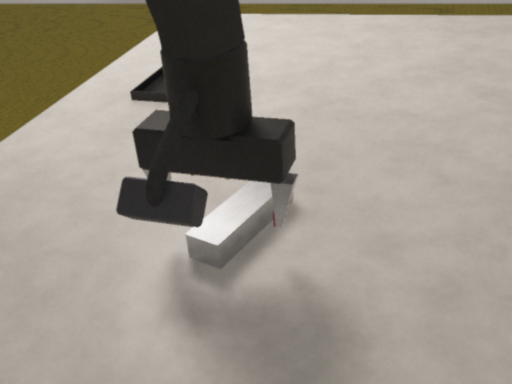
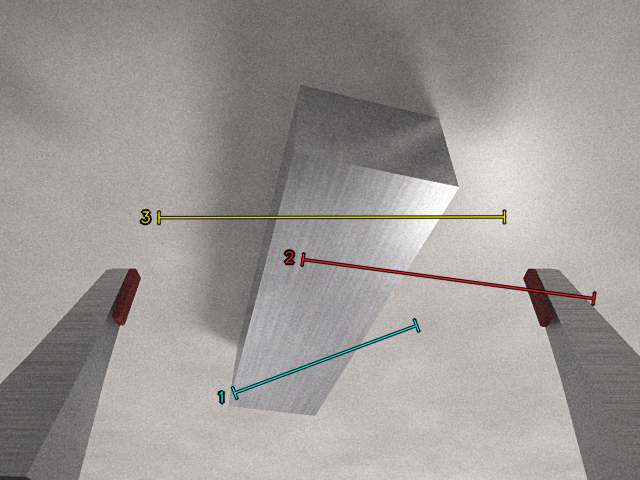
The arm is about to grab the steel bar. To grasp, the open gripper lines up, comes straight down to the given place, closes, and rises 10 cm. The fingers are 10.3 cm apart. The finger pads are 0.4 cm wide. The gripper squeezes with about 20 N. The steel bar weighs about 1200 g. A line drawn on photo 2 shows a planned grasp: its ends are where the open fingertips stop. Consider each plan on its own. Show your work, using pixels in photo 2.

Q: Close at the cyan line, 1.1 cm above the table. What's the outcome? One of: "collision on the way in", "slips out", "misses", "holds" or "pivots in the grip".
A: Open fingertips: (234, 393) and (416, 325)
Way in: clear.
The fingers overlap it by 1.8 cm from their tips.
They meet a corner or a slope.
That's too steep for friction to hold.
Answer: slips out

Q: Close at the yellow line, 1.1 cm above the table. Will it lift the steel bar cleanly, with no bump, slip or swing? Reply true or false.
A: Open fingertips: (159, 217) and (504, 216)
Way in: clear.
The fingers overlap it by 1.8 cm from their tips.
Width at the pads: 4.0 cm
Once gripped, the pads press on it about 15° from head-on.
Weight: about 1200 g
Center of mass: (309, 294), 3.6 cm horizontally from the middle of where it's gripped
That's more twist than the pads can resist.
Answer: false
